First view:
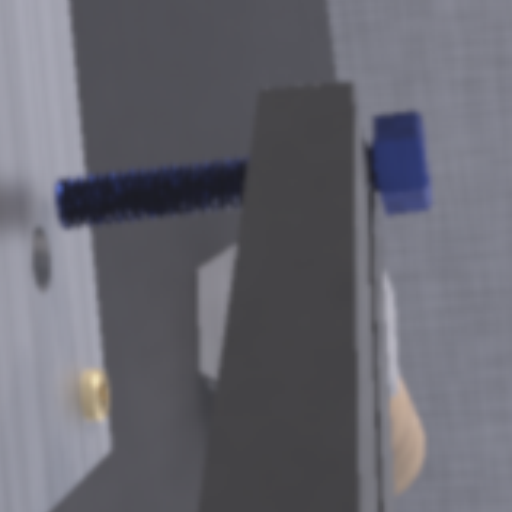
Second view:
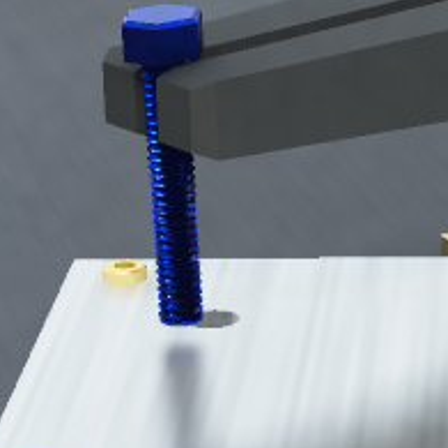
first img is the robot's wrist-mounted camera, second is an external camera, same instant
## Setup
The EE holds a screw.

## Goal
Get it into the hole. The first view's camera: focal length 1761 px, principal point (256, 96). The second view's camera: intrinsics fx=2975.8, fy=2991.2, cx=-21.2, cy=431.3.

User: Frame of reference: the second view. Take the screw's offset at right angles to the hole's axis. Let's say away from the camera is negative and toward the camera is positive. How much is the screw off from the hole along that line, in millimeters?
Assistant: +3 mm
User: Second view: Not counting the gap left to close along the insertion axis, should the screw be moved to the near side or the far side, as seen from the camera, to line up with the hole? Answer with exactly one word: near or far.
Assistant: far
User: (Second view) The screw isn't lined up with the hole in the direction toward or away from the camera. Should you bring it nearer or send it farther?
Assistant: Farther
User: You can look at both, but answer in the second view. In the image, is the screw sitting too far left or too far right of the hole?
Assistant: Left
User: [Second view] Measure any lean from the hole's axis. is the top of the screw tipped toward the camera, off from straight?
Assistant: yes
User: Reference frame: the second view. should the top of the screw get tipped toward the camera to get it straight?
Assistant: no
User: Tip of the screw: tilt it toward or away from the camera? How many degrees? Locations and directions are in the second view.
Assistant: Toward, 2°
